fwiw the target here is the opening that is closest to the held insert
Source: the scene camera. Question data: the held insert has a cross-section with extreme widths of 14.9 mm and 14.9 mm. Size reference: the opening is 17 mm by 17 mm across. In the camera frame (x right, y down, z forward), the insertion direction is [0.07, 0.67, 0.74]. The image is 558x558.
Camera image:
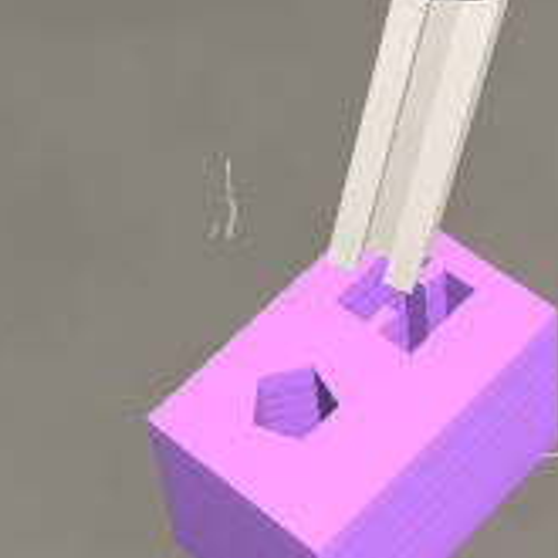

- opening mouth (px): (404, 295)
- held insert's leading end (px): (382, 245)
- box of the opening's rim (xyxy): [335, 243, 474, 349]
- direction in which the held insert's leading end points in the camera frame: [-0.15, 0.67, 0.73]
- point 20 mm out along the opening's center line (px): (399, 223)
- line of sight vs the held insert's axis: 38°
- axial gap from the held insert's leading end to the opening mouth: 10.6 mm
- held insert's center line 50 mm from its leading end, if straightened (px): (364, 46)
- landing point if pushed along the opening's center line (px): (386, 283)

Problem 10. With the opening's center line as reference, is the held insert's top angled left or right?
right

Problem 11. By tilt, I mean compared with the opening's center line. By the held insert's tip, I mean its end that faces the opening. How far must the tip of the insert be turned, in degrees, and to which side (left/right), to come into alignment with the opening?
13 degrees, right

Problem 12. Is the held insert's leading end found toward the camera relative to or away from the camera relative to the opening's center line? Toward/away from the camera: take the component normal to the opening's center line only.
away

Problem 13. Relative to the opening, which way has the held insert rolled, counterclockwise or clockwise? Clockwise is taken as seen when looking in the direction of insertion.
counterclockwise

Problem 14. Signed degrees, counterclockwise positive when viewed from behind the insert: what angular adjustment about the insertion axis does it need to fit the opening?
-23
